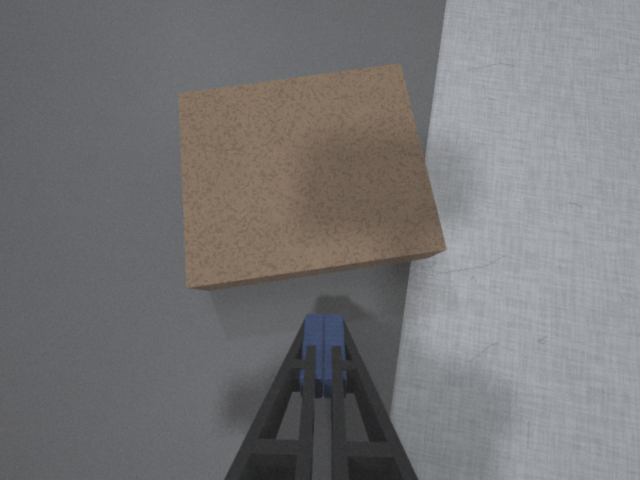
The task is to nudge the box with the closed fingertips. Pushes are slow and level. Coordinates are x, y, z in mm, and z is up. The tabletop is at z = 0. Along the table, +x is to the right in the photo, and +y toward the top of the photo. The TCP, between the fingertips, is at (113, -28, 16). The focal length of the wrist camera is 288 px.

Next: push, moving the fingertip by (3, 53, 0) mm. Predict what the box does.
It slides, and turns counterclockwise by about 5° (seen from above).

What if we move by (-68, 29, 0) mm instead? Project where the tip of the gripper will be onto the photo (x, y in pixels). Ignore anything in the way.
(158, 250)

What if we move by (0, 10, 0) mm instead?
(324, 297)
